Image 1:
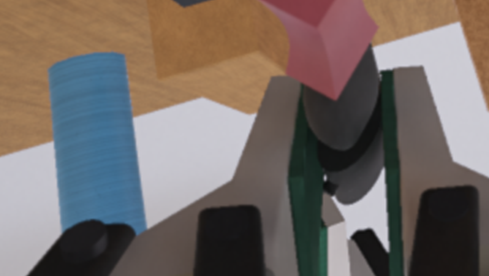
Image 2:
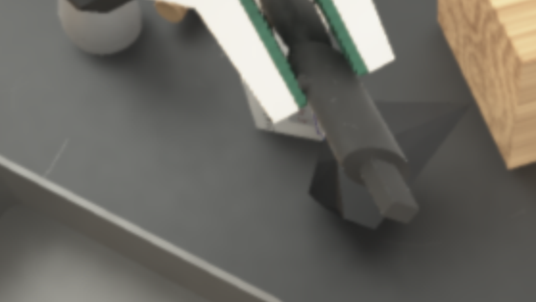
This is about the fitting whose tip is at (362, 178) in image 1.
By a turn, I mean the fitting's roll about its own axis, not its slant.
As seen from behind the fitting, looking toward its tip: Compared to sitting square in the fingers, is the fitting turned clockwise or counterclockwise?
clockwise
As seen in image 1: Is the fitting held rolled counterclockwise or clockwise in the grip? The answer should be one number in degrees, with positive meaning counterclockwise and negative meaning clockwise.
-32
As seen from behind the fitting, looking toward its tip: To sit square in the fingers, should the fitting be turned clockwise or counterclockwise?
counterclockwise
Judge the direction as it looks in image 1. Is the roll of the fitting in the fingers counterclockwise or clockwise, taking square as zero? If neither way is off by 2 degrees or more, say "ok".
clockwise
